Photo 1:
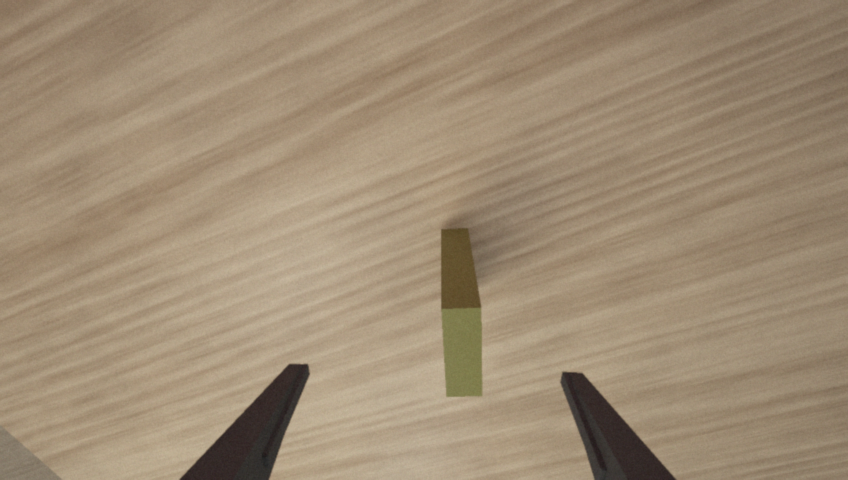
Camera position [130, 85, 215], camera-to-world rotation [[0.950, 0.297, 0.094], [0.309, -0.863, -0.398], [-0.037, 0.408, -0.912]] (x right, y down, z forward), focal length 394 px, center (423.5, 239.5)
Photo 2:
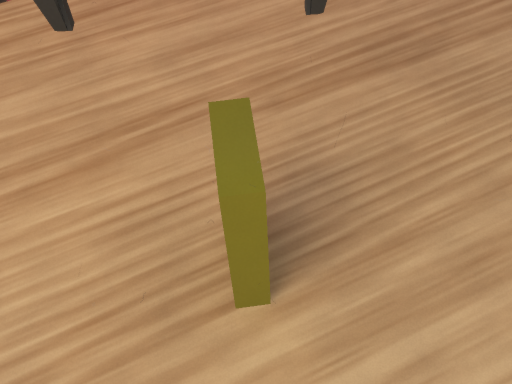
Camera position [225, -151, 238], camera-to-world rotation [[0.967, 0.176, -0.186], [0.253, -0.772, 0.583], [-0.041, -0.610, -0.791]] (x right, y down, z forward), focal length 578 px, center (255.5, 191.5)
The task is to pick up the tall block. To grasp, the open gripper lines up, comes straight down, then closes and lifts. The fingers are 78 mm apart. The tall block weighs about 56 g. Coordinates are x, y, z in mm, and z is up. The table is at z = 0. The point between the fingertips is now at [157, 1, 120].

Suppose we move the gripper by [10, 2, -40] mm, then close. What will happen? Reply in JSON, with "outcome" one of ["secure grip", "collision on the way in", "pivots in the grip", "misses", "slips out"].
{"outcome": "secure grip"}

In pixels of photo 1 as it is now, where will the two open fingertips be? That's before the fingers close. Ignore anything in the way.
[365, 302] and [558, 307]

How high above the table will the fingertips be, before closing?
80 mm

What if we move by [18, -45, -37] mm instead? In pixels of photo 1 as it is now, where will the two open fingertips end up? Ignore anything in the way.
[354, 394] and [529, 400]

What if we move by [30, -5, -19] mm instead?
[400, 364] and [614, 371]

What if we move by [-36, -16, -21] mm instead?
[222, 333] and [433, 339]

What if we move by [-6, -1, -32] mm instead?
[319, 308] and [522, 313]
